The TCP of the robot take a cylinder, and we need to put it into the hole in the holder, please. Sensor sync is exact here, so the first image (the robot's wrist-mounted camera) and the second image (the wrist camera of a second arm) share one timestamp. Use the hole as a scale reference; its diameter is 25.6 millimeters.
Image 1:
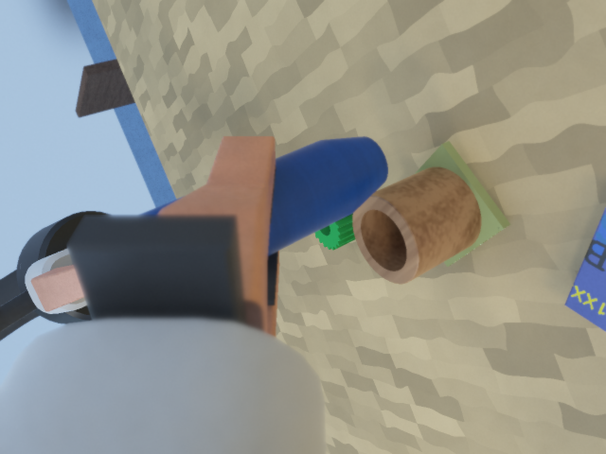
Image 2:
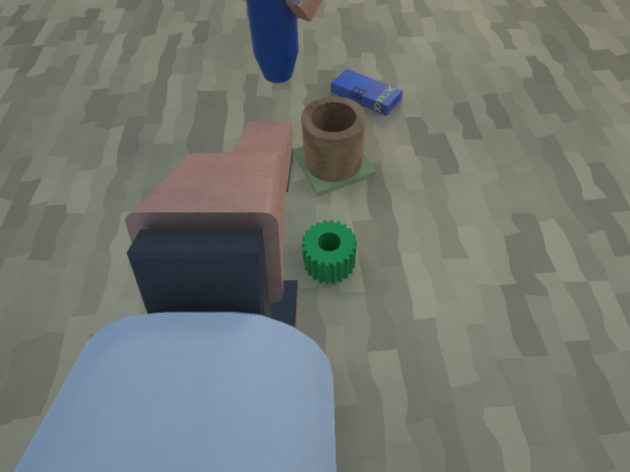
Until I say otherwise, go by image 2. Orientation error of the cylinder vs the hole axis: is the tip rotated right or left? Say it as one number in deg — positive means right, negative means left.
-2
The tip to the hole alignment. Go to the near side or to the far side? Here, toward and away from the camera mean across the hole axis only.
Near side
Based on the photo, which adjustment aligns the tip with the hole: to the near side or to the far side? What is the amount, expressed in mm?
27 mm to the near side
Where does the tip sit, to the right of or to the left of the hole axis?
Left
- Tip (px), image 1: (370, 161)
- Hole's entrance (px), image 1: (382, 240)
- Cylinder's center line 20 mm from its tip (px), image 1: (321, 183)
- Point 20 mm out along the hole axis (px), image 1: (342, 261)
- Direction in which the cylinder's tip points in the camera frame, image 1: [0.81, -0.39, 0.44]
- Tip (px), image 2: (277, 73)
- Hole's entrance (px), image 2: (333, 116)
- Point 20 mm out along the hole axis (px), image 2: (333, 86)
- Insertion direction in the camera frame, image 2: [0.03, 0.57, 0.82]
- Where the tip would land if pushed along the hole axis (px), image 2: (279, 90)
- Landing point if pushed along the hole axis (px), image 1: (395, 150)
